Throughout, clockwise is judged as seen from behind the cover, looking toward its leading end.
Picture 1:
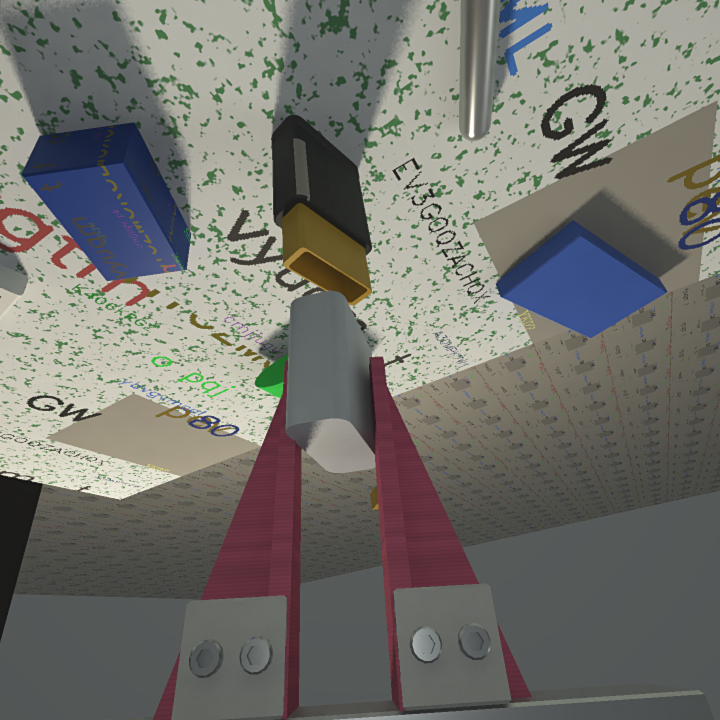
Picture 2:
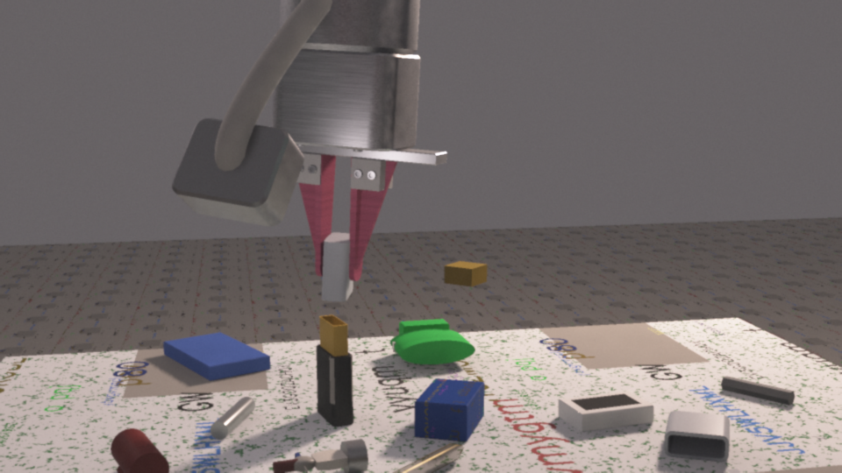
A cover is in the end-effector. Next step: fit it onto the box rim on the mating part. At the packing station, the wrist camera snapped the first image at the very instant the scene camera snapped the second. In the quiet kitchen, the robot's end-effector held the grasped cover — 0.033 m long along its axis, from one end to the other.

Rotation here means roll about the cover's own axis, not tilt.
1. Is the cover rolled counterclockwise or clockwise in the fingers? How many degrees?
16° counterclockwise
